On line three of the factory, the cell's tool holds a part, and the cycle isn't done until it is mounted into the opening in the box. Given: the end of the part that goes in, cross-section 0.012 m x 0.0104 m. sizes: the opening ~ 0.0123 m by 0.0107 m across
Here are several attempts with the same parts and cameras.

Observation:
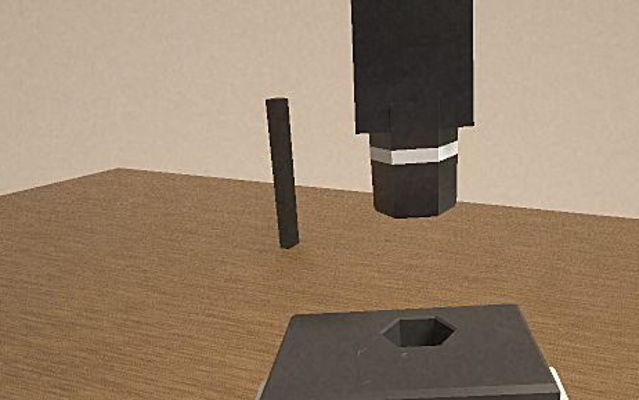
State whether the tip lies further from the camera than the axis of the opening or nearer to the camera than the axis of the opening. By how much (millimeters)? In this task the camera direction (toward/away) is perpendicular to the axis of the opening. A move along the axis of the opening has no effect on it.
0.0 mm
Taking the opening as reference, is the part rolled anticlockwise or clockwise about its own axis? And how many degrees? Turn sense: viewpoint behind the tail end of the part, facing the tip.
0°
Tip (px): (415, 208)

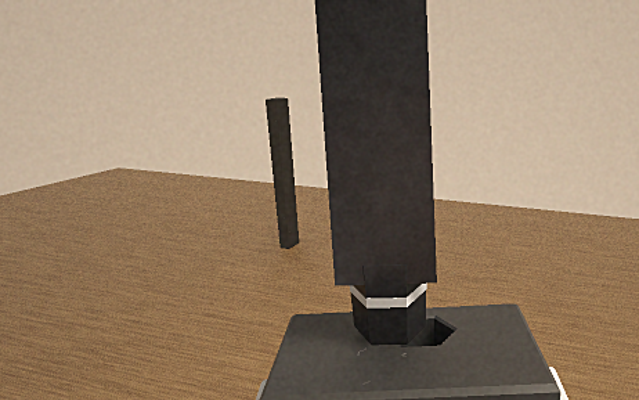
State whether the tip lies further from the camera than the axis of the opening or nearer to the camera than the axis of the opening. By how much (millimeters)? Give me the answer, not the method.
Nearer, 0.1 mm
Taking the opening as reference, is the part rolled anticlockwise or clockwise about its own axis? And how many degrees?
Clockwise, 2°
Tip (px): (390, 327)

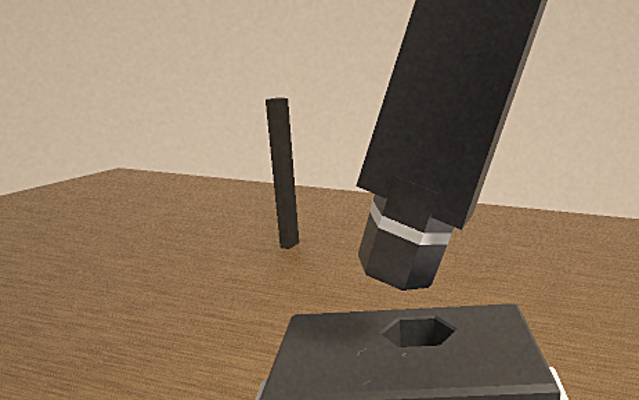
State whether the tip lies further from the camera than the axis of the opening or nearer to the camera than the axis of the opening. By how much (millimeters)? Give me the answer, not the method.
Nearer, 3.9 mm
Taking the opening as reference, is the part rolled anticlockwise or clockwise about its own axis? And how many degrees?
Clockwise, 16°
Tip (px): (393, 272)

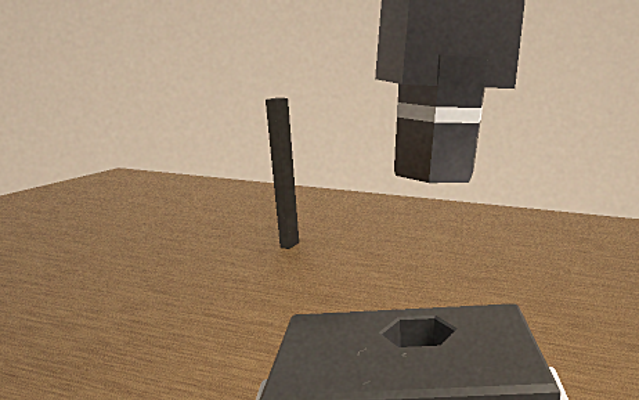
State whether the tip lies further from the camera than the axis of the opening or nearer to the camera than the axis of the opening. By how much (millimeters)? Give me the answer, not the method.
Nearer, 1.0 mm
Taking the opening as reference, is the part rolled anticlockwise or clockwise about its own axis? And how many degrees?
Anticlockwise, 20°
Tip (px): (434, 175)

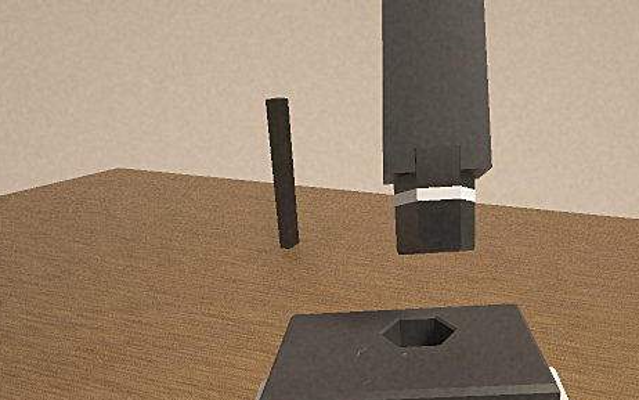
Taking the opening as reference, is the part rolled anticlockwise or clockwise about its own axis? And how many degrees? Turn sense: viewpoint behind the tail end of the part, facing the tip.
Anticlockwise, 3°
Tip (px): (436, 252)

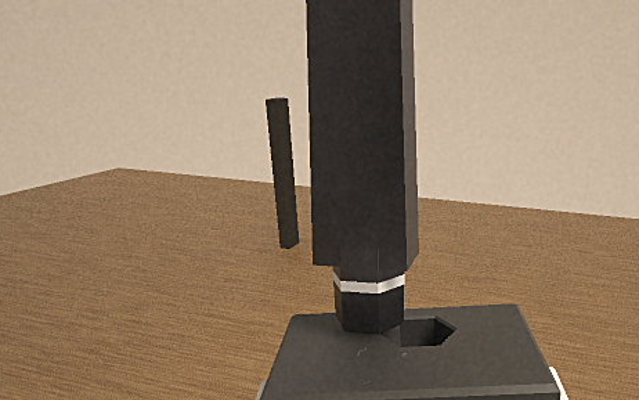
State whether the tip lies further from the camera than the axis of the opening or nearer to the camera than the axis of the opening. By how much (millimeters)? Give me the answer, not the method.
Further, 2.6 mm
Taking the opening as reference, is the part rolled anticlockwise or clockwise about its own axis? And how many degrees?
Clockwise, 13°
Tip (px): (369, 321)

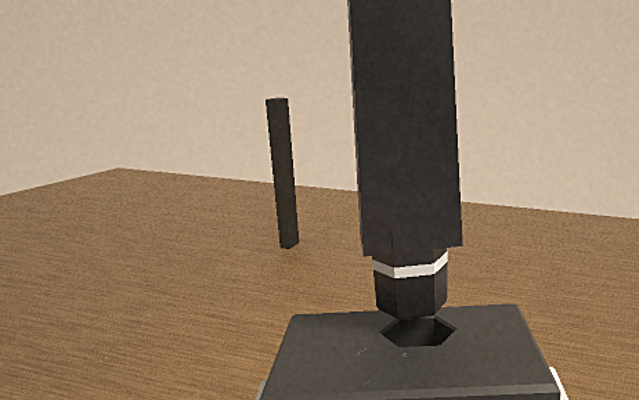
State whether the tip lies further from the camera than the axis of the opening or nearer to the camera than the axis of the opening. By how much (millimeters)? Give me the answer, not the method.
Further, 2.9 mm
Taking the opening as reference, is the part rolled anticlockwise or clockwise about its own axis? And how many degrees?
Anticlockwise, 6°
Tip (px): (412, 305)

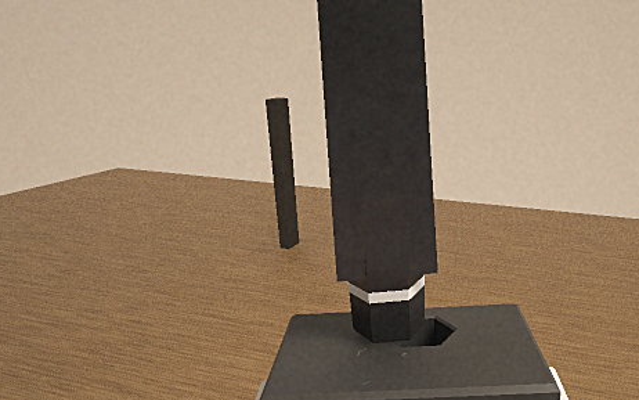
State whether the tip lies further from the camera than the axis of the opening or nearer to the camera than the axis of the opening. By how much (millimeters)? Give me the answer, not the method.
Nearer, 0.1 mm
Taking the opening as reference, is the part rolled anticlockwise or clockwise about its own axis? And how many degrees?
Anticlockwise, 4°
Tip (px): (389, 327)
